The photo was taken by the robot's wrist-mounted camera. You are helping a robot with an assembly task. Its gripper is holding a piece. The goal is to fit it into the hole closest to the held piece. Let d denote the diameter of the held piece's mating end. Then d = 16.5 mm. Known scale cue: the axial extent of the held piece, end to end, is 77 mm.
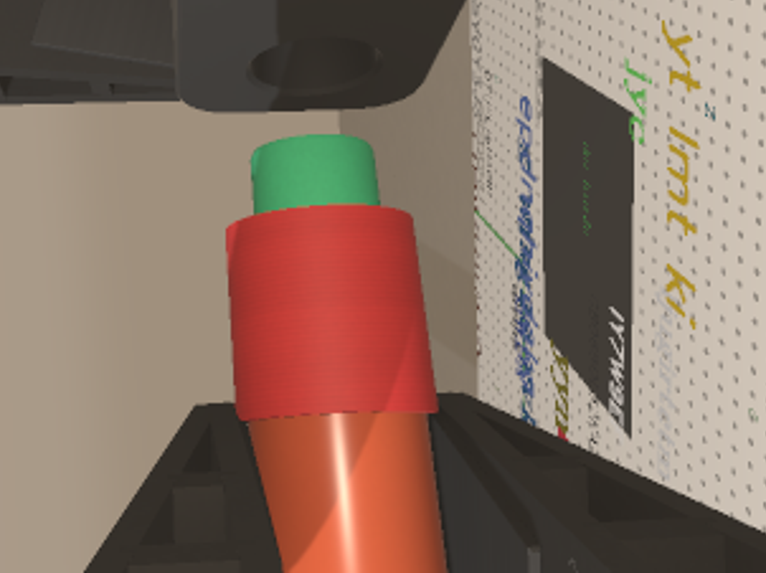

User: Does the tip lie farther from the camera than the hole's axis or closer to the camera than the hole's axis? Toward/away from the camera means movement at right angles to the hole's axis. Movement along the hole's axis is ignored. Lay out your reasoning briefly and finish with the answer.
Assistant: Tip at (311, 151), hole at (314, 68)
Gap along the axis ≈ 8.7 mm
Pushed straight in, it lands at (304, 91)
Its miss has a component of 22.6 px farther from the camera
Scale that way ≈ 3.0 px/mm
Offset = 22.6 / 3.0 = 7.5 mm
Answer: farther
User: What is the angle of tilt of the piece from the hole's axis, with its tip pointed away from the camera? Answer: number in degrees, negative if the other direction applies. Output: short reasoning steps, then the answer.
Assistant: Tip at (311, 151)
30 mm back along its center line: (334, 391)
If it were straight, that would be at (337, 389)
The difference has a component of 2.9 px farther from the camera
At about 1.28 px/mm, that's 2.9 / 1.28 = 2.3 mm
Its tail end leans asin(2.3 / 30) = 4° that way, so its tip points closer to the camera
Answer: -4
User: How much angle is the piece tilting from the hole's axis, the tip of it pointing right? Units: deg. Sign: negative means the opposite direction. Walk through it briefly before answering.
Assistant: Tip at (311, 151)
30 mm back along its center line: (334, 391)
If it were straight, that would be at (337, 389)
The difference has a component of 3.3 px left
At about 8.32 px/mm, that's 3.3 / 8.32 = 0.4 mm
Its tail end leans asin(0.4 / 30) = 1° that way, so its tip points right
Answer: 1
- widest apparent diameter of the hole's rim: 128 px
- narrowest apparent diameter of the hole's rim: 53 px
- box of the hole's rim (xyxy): [250, 39, 378, 93]
